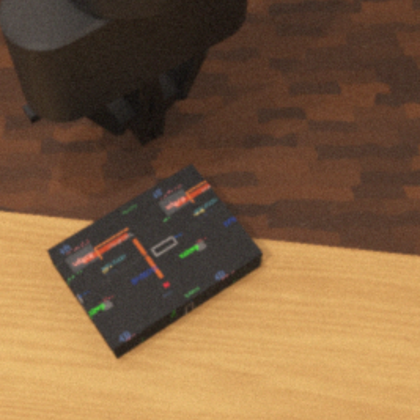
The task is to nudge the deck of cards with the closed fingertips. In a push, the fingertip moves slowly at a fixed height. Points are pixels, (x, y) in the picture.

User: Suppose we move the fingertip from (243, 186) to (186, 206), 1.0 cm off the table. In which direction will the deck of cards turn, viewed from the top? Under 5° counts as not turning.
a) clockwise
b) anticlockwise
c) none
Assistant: b
